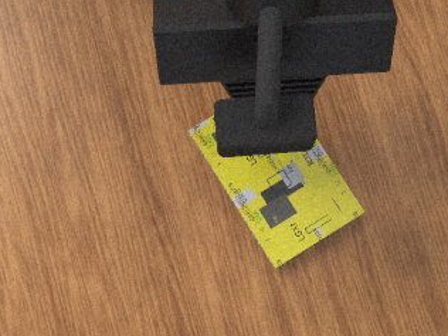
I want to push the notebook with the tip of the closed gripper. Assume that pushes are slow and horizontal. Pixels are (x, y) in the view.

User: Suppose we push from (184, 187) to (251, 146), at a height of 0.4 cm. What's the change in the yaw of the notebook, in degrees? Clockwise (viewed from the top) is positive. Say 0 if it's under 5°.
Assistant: 29
